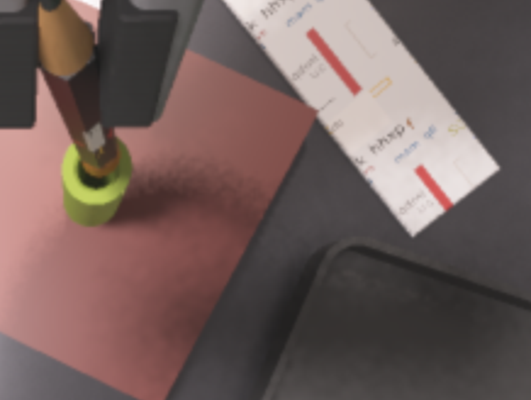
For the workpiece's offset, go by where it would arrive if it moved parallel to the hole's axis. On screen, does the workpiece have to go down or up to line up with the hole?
Down
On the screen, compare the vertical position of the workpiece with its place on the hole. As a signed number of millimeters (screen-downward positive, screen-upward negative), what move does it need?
+1.4 mm
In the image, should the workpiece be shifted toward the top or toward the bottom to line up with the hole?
Toward the bottom
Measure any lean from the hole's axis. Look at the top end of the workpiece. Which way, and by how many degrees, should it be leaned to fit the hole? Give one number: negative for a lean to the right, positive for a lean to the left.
-7°
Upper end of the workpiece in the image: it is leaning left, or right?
left
